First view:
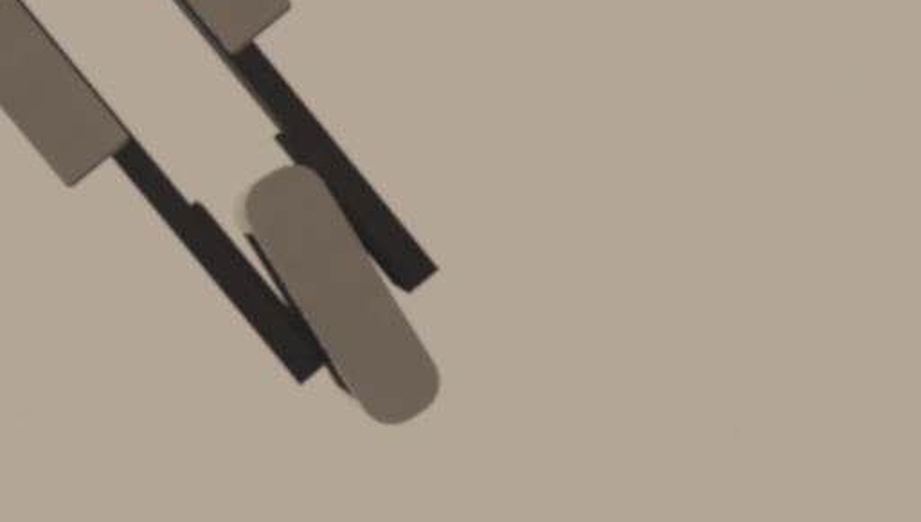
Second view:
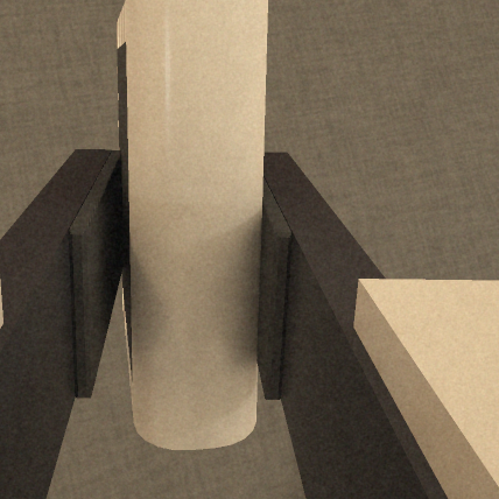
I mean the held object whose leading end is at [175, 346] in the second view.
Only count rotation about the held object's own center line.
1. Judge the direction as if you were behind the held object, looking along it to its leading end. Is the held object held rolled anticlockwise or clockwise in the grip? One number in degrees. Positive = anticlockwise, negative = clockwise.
+7.8

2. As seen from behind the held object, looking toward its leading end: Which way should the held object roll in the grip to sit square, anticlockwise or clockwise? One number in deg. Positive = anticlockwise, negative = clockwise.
-7.8

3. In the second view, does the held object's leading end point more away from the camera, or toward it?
away

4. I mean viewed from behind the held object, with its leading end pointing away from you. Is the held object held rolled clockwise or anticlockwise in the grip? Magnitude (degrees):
anticlockwise, 7.8°

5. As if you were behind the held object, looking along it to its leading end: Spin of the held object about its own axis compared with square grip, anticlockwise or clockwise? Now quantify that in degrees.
anticlockwise, 7.8°
